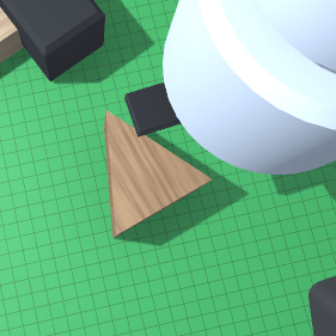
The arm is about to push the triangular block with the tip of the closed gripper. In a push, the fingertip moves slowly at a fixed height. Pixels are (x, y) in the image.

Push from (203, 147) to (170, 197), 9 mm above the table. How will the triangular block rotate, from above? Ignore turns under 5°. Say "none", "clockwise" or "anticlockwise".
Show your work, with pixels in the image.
In the image, it goes mostly down.
The center of mass is at (141, 179).
The push's line passes right of the center of mass.
Pushing down, right of the center of mass, turns it clockwise.
Answer: clockwise
